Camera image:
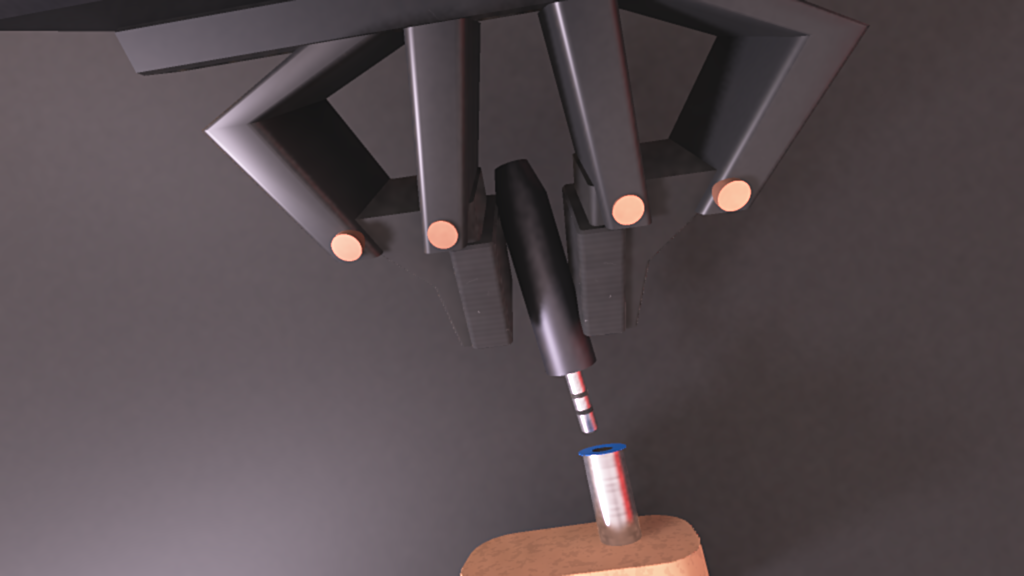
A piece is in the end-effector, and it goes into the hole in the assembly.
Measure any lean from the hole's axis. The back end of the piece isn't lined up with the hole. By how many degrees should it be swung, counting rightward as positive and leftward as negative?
+5°
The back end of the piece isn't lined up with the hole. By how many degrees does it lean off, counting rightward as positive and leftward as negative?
-5°
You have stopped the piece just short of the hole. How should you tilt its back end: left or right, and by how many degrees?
Right, 5°
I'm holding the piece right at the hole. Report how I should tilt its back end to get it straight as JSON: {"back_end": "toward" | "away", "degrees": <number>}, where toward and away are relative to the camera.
{"back_end": "away", "degrees": 16}
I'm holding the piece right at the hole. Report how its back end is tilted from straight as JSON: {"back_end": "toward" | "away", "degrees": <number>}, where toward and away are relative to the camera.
{"back_end": "toward", "degrees": 16}
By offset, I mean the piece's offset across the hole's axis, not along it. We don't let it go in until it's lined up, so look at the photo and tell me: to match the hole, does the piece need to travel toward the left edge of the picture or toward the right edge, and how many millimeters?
Toward the right edge, 1 mm
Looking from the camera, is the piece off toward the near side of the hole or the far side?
Far side
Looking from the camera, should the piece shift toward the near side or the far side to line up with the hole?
Near side
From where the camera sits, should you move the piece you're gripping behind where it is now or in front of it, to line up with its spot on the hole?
In front
